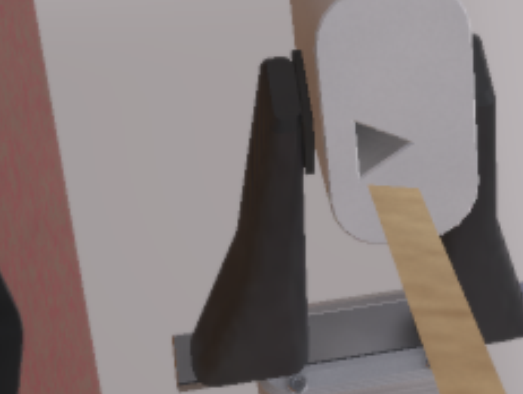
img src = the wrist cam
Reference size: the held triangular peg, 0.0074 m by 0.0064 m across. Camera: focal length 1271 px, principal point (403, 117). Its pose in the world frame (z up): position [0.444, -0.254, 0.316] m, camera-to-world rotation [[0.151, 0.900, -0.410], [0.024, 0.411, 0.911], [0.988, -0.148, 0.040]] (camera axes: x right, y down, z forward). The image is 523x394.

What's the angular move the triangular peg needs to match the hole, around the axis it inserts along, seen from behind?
16.4 degrees clockwise
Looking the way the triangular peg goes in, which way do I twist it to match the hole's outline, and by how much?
Clockwise, 16.4°
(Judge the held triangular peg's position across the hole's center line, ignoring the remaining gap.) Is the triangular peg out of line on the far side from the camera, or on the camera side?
On the far side from the camera, 1.8 mm.
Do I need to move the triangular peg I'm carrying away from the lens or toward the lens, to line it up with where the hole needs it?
I need to move it toward the lens.
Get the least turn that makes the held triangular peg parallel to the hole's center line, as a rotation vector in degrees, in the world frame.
[0, 0, 0]
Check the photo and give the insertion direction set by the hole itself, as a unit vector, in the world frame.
[-0.76, 0.64, -0.08]
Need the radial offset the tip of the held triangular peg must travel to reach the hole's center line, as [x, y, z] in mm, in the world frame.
[-1.2, -1.4, 0.1]
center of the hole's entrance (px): (375, 148)
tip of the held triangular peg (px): (390, 199)
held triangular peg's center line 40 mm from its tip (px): (452, 365)
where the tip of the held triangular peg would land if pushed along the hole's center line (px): (376, 159)
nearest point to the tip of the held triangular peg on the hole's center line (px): (389, 187)
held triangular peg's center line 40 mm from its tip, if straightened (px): (450, 367)
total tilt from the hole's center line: 0.5°
